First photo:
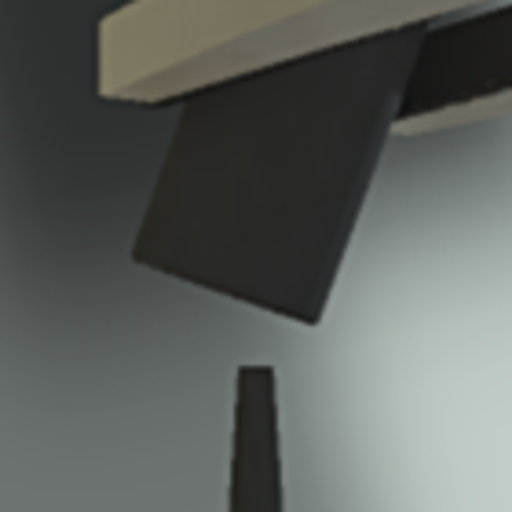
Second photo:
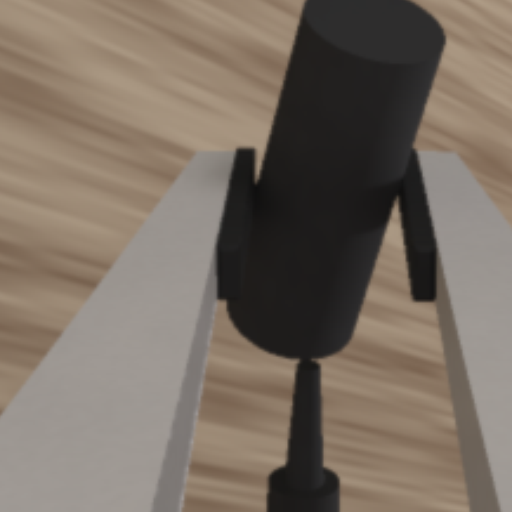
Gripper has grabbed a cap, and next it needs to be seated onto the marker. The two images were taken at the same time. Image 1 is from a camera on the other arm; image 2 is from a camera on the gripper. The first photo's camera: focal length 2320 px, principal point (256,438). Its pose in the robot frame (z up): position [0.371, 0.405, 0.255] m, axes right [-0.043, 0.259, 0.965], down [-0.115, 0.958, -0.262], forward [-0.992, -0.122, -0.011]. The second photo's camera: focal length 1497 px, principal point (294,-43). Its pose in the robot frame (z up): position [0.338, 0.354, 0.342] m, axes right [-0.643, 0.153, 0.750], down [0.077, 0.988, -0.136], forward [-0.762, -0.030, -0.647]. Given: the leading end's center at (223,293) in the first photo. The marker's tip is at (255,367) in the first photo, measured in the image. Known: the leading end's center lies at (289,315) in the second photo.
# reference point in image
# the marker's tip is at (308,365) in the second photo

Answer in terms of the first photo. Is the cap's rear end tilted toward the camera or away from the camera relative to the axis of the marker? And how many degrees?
Toward, 8°
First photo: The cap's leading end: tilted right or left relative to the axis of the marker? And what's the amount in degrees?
Left, 20°
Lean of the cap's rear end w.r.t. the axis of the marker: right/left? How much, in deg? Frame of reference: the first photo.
Right, 20°
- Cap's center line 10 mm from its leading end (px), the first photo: (283,127)
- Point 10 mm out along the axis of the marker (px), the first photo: (255,193)
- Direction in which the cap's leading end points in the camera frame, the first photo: [-0.34, 0.94, 0.05]
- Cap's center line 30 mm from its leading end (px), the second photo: (374,23)
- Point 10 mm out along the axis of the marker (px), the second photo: (312,254)
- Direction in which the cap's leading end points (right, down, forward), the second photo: [-0.22, 0.86, 0.45]
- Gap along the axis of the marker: 4.2 mm
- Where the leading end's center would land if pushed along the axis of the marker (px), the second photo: (288,360)
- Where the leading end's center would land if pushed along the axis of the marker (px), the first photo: (222,366)
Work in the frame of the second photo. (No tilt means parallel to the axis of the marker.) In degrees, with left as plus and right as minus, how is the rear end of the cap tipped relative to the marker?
-11°
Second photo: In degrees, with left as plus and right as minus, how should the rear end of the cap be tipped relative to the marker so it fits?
+11°
